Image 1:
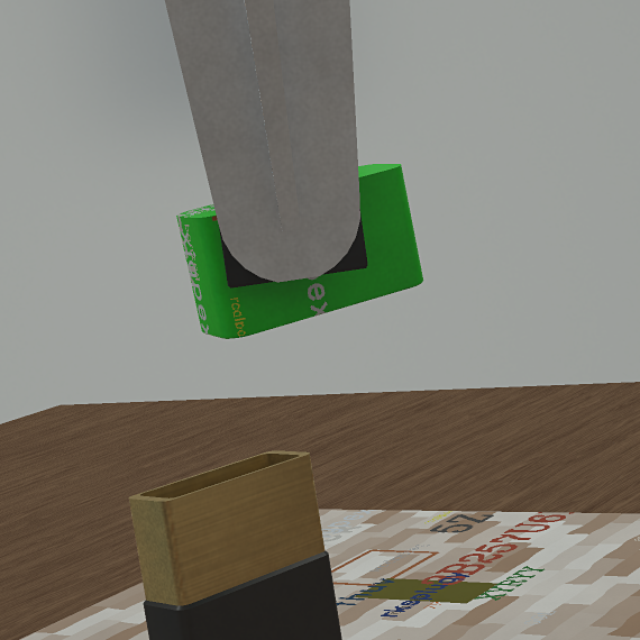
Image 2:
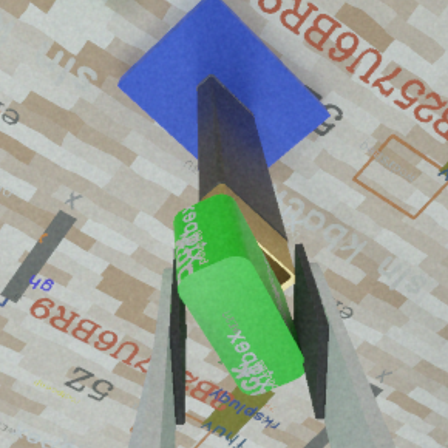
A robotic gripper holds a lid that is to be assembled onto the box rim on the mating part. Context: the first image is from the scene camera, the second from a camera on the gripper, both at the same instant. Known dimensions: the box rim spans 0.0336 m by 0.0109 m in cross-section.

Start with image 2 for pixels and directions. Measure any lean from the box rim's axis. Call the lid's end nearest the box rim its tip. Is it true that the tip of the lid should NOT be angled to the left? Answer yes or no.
yes
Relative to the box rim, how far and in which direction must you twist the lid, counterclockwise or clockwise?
Twist it 19.0° counterclockwise.
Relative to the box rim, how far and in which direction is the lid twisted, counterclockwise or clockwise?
It's twisted 19.0° clockwise.
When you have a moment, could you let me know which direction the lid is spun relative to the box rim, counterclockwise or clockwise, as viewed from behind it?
Clockwise
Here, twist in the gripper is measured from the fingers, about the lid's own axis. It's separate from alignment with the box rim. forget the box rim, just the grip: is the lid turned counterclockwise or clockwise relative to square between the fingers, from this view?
counterclockwise
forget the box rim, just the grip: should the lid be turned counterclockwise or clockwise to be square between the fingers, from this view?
clockwise
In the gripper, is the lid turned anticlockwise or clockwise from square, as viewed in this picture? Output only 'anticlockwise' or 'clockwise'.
anticlockwise
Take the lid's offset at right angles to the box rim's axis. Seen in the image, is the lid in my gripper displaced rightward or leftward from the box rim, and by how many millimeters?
Leftward, 5 mm
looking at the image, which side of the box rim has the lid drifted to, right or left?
left
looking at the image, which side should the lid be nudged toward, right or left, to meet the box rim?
right
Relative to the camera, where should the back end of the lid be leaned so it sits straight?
Toward the camera
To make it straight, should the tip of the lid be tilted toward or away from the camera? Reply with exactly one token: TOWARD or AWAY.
AWAY
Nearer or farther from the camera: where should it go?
farther
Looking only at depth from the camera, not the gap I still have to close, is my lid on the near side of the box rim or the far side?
It's on the near side.
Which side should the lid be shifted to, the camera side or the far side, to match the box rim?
The far side, 21 mm.
